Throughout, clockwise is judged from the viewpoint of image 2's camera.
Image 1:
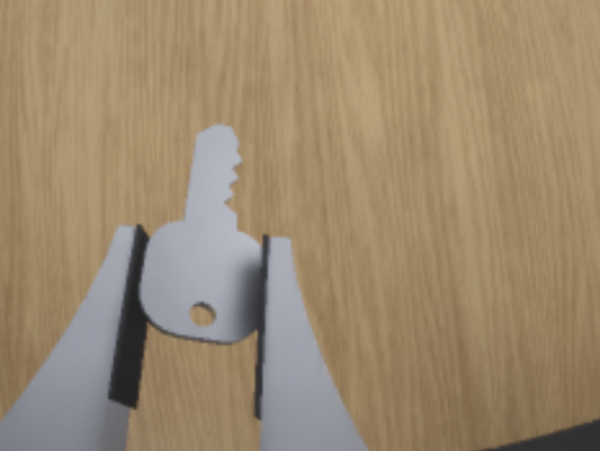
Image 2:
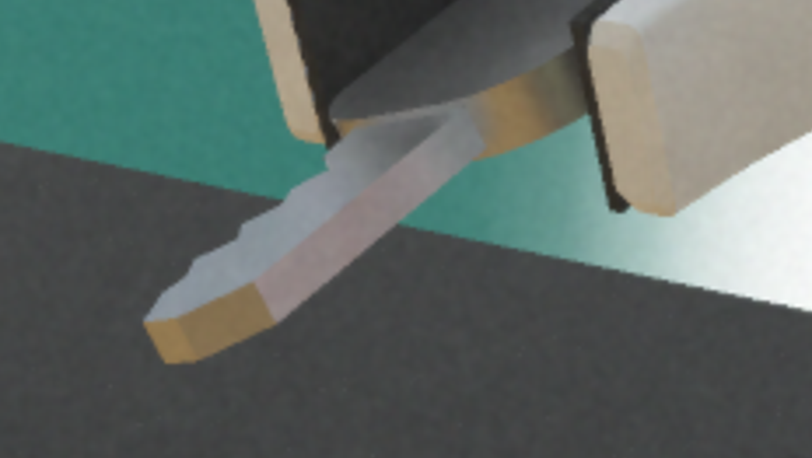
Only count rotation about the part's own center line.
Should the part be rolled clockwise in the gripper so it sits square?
Yes
